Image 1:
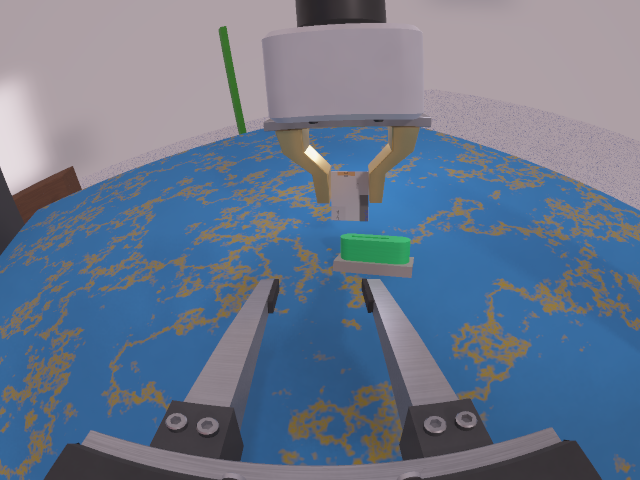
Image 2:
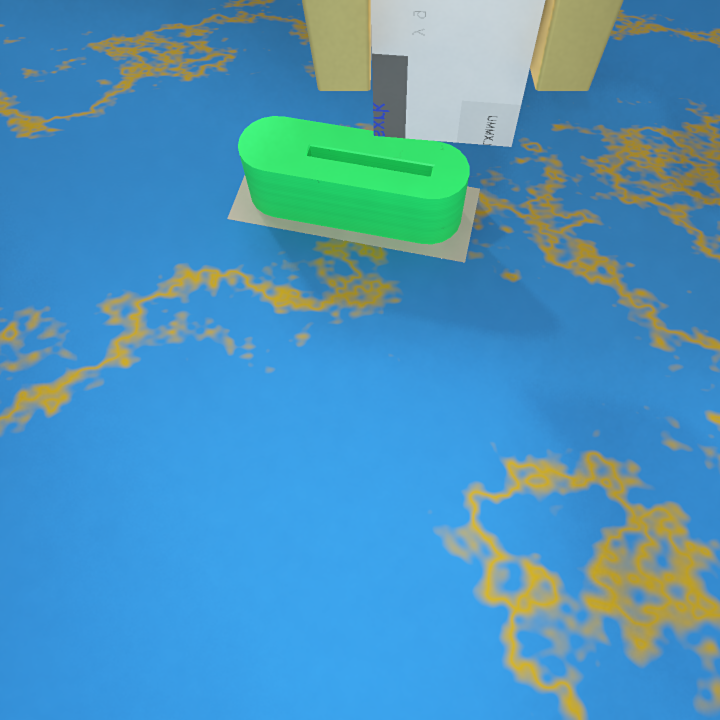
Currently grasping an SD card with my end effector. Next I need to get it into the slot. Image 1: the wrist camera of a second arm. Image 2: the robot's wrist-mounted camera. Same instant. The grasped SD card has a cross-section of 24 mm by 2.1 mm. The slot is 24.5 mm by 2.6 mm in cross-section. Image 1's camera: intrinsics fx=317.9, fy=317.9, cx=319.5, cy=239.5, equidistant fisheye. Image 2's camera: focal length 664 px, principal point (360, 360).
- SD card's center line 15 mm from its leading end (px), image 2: (449, 66)
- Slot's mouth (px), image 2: (369, 160)

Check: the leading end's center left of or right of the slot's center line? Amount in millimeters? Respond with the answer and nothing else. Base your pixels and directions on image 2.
13.2 mm right

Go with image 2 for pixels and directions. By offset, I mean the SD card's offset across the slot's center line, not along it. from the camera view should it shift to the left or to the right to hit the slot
to the left

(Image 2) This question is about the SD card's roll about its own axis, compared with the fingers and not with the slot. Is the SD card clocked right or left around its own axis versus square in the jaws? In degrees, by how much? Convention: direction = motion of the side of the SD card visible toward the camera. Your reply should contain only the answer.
7° left

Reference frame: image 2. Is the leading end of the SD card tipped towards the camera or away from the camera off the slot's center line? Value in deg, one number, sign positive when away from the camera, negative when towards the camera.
-1

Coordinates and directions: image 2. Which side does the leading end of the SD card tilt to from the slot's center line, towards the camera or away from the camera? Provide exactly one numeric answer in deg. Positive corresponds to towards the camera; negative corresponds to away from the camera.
1
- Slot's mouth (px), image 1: (369, 237)
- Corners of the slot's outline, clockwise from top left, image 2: (310, 145), (433, 165), (430, 175), (306, 154)
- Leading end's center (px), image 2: (442, 137)
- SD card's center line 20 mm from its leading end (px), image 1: (349, 190)

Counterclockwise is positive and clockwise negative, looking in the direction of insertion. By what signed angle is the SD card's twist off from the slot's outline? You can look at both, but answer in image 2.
+5°

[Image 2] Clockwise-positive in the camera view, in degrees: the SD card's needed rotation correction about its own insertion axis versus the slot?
5°
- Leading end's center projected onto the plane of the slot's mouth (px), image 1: (349, 235)
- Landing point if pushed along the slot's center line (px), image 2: (437, 176)
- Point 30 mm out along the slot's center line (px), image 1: (370, 191)

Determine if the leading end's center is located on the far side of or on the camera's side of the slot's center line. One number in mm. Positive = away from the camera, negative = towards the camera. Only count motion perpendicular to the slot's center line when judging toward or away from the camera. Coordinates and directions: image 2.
-3.6

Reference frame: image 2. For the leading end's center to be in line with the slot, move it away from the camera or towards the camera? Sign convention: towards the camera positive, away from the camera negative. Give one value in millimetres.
-3.6
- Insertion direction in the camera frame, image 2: [0.03, 0.43, 0.90]
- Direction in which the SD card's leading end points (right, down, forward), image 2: [0.04, 0.44, 0.90]
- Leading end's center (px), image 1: (349, 220)

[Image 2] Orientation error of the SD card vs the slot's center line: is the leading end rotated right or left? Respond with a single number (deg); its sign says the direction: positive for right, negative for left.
1

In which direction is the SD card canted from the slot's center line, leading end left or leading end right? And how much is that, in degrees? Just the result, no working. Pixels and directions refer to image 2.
1° right
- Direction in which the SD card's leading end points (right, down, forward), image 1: [0.02, 0.96, 0.29]
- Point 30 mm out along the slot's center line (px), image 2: (366, 21)

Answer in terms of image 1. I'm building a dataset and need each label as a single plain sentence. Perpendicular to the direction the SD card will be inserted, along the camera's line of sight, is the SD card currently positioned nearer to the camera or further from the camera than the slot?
It is positioned further from the camera.

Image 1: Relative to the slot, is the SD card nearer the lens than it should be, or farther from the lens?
Farther

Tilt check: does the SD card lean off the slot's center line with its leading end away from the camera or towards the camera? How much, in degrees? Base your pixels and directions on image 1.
1° away

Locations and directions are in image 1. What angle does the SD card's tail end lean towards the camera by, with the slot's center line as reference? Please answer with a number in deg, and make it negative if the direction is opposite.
1
